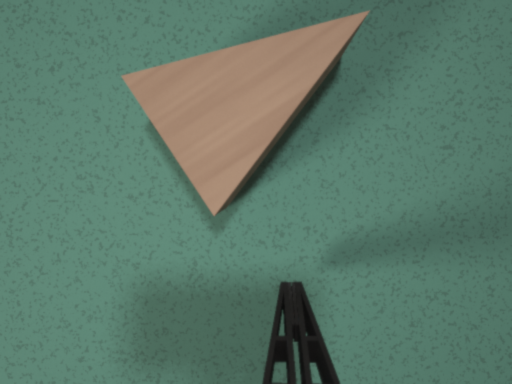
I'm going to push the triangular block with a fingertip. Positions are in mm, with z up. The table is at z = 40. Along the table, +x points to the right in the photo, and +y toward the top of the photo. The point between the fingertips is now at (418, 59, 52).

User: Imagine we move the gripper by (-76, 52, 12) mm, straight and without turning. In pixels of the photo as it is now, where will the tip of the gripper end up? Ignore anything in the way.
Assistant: (56, 135)

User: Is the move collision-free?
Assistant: Yes.
